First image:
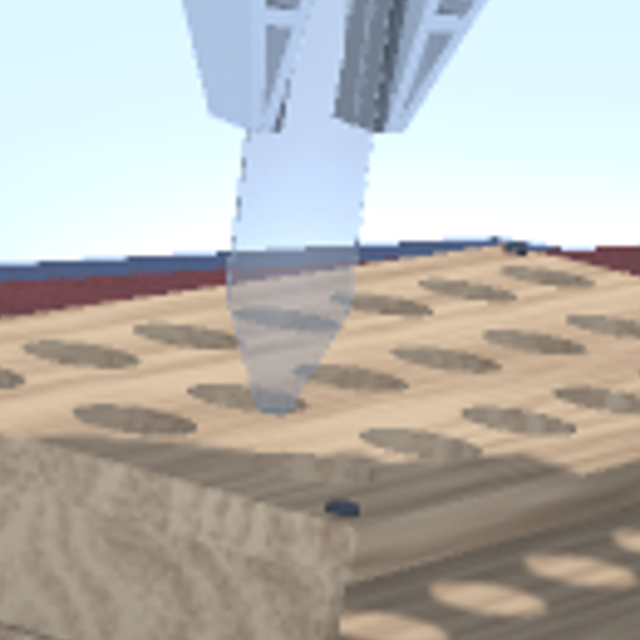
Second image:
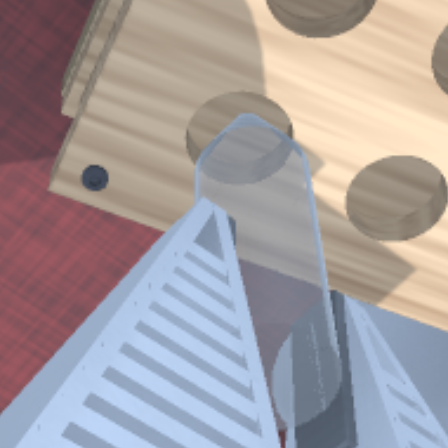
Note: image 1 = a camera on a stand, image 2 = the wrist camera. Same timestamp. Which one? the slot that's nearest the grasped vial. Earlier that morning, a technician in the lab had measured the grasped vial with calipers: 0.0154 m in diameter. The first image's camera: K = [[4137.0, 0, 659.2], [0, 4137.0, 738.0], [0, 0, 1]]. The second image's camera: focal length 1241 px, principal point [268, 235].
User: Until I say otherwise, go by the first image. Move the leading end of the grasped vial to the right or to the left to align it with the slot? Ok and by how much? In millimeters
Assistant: 6 mm right
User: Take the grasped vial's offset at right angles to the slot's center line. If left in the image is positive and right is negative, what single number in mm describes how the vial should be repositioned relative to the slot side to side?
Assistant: -6 mm
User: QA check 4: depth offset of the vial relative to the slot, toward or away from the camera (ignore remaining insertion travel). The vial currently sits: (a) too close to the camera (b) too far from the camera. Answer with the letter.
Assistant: b
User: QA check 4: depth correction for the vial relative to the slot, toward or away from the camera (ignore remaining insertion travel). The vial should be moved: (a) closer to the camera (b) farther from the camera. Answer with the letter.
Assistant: a
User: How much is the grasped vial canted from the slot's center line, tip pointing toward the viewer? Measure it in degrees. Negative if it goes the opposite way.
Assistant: 0.0
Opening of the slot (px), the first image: [313, 468]
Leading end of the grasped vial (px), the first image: [272, 411]
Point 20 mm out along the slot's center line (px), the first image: [334, 311]
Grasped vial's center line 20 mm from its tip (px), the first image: [293, 253]
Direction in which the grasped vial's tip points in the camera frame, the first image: [-0.15, 0.95, 0.27]
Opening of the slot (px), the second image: [239, 139]
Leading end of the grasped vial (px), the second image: [247, 124]
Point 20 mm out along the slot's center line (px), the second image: [245, 214]
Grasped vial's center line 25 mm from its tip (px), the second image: [256, 224]
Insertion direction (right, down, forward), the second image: [-0.06, -0.57, 0.82]
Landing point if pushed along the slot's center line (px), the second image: [245, 103]
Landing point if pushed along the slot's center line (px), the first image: [266, 459]
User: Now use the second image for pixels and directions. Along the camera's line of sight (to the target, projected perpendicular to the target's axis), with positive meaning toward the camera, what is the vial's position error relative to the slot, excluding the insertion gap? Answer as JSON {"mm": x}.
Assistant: {"mm": 6}
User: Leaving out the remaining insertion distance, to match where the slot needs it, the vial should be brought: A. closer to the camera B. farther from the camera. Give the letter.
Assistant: B
